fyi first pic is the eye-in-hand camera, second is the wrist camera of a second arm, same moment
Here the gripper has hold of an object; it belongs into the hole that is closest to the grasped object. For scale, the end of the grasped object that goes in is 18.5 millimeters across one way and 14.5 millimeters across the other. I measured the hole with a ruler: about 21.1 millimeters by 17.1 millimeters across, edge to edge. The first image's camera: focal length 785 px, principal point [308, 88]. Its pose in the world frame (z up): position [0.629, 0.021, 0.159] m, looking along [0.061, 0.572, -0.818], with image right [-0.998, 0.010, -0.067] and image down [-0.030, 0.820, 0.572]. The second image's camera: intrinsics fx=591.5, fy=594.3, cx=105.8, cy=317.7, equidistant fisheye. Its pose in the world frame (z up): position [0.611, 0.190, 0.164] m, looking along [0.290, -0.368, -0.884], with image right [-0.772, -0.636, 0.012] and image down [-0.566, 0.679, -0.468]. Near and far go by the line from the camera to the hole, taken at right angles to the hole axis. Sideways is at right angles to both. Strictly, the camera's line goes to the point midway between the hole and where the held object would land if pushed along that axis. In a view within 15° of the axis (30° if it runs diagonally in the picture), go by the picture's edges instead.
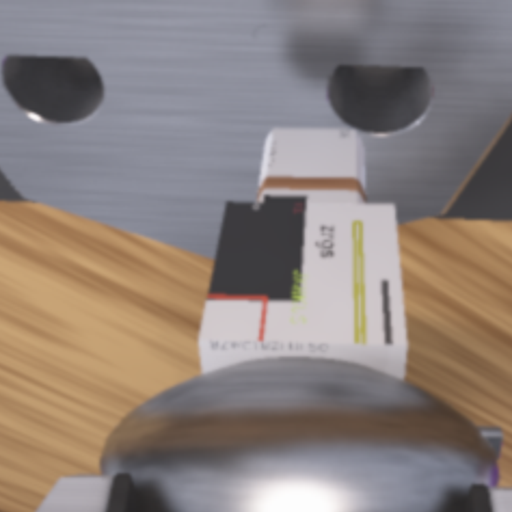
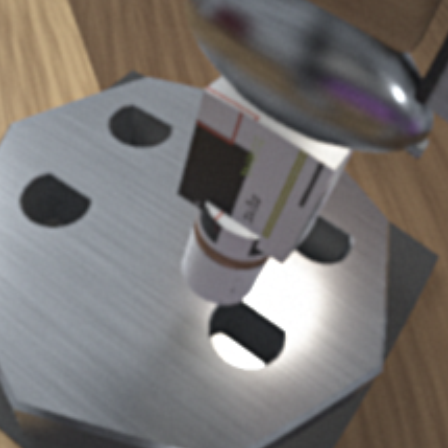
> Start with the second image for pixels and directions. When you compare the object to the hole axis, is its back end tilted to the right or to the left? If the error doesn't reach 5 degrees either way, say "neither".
neither
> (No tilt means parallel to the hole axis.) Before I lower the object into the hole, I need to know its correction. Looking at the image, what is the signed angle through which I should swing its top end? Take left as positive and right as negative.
3°
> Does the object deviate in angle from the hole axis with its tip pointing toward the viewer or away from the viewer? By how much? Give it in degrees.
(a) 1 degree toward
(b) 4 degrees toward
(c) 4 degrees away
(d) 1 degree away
b
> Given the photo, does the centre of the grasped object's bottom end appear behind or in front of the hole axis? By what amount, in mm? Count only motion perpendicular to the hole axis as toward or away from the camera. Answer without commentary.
1.6 mm behind
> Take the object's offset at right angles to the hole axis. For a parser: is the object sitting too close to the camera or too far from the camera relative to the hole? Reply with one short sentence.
It is too far from the camera.
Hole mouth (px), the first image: [379, 93]
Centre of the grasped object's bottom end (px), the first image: [314, 150]
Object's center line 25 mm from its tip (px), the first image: [309, 241]
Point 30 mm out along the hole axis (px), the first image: [380, 194]
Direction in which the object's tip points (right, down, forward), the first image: [0.04, -0.51, 0.86]
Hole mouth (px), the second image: [248, 330]
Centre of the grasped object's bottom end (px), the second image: [218, 273]
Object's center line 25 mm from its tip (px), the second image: [246, 206]
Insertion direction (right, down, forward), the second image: [-0.01, 0.47, 0.88]
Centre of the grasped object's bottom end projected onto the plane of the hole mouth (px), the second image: [207, 307]
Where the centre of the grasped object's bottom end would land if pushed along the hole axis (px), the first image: [319, 98]
